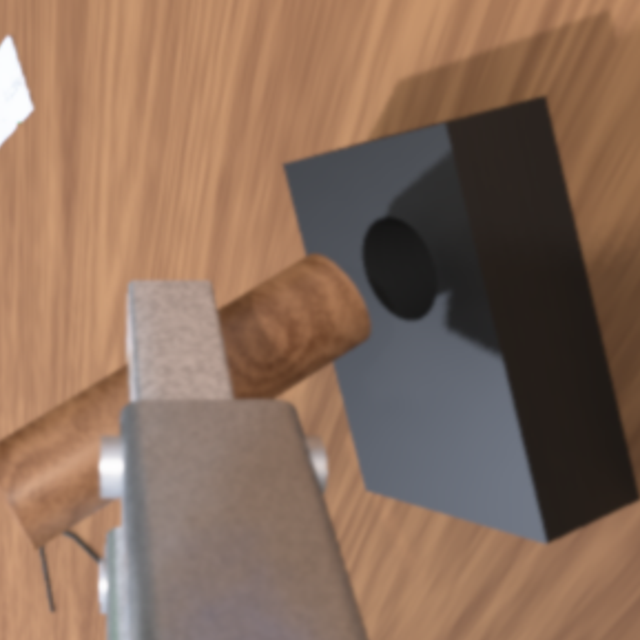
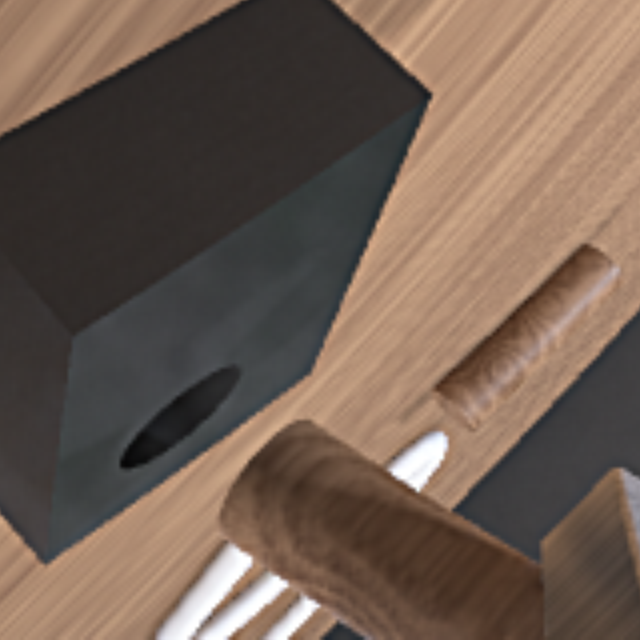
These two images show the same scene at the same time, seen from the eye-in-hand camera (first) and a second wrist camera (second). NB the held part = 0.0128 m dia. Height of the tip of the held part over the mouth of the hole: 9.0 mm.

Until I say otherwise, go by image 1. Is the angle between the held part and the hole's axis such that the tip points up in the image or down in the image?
up

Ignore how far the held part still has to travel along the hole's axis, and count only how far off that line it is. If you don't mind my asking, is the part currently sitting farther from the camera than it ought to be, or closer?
farther

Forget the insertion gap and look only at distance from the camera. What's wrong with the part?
Too far from the camera.

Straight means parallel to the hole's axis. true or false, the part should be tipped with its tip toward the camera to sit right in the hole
false

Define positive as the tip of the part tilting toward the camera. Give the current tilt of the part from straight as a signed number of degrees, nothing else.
8

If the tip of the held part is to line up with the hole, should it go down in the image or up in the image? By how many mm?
1.0 mm up

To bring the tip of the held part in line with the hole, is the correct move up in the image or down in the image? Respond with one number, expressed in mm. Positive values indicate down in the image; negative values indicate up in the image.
-1.0

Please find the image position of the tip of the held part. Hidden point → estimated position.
(335, 298)

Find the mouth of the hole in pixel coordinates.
(397, 269)

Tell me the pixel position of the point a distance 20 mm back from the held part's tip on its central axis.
(203, 379)

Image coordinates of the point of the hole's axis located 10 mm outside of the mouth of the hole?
(332, 290)

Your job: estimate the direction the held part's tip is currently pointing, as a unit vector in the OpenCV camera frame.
[0.85, -0.49, 0.21]

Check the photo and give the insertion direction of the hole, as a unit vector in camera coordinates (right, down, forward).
[0.91, -0.27, 0.32]

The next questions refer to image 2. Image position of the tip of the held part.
(268, 479)

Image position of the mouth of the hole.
(181, 418)

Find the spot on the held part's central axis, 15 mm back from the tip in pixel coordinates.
(416, 579)

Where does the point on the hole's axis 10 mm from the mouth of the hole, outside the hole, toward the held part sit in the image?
(263, 502)

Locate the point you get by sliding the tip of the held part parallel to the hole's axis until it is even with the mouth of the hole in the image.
(195, 404)

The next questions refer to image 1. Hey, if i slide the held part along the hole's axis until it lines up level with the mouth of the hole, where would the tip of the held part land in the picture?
(393, 278)

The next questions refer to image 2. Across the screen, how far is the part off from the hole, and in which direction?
1.7 mm to the right

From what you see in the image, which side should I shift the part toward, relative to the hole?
The left

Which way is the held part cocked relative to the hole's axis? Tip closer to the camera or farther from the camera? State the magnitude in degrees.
11 deg farther

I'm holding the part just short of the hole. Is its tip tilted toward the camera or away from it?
Away from the camera.
